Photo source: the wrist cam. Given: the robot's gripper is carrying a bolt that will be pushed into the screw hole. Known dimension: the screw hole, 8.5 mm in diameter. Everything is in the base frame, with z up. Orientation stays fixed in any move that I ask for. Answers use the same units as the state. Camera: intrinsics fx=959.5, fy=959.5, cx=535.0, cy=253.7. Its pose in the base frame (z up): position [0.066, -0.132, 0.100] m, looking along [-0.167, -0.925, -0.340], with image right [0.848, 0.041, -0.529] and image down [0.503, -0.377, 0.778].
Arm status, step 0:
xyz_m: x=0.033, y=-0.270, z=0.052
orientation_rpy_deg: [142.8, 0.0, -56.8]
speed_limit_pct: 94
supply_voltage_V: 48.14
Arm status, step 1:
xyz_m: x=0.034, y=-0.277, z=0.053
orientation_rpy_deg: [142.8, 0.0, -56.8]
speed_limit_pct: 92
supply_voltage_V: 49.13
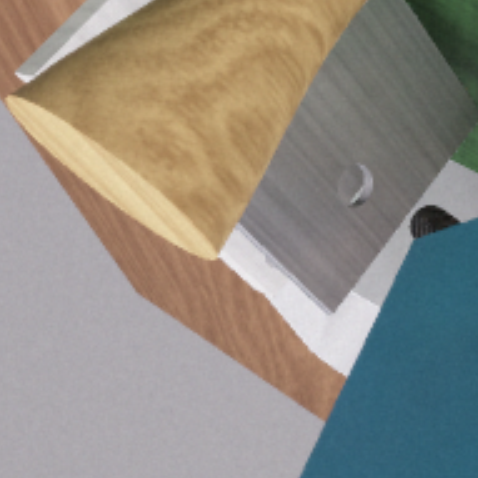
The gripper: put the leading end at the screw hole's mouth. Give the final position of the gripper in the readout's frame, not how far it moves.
x=0.016, y=-0.281, z=0.053
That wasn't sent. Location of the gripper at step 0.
x=0.033, y=-0.270, z=0.052
